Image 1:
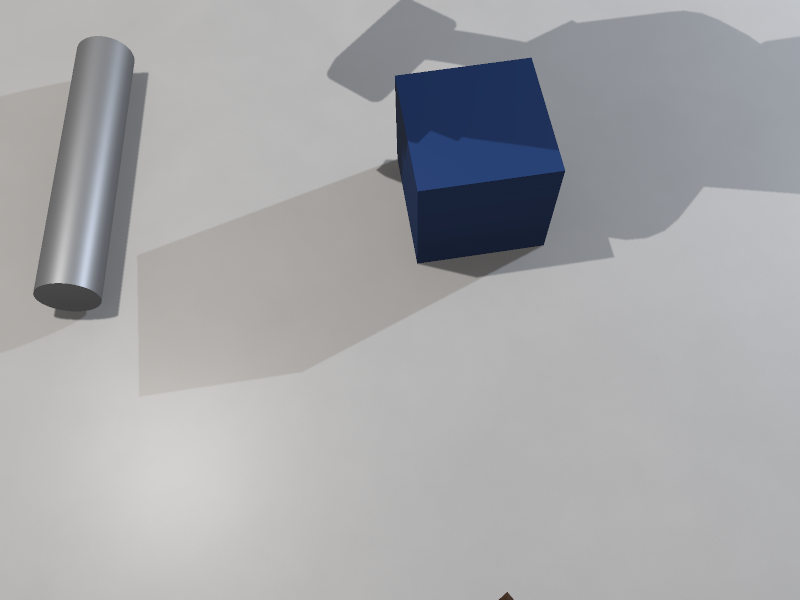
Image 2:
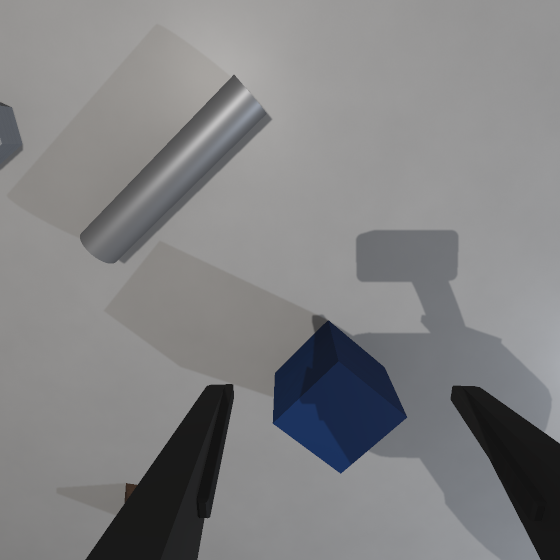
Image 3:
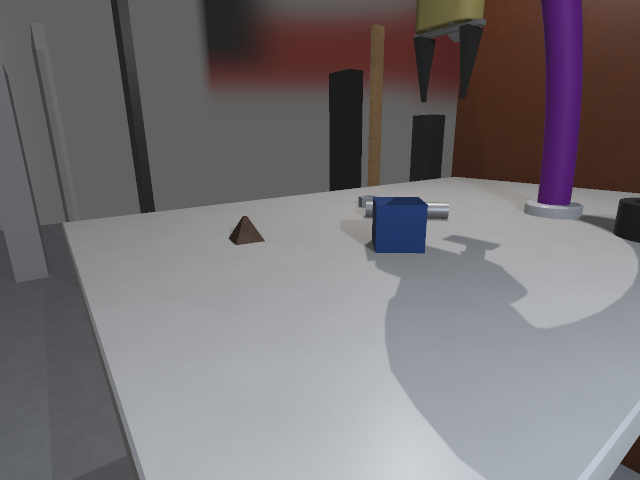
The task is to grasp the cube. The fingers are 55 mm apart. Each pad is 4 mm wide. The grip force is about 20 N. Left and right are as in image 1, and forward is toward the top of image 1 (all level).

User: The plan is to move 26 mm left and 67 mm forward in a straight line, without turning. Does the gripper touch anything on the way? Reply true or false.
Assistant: false
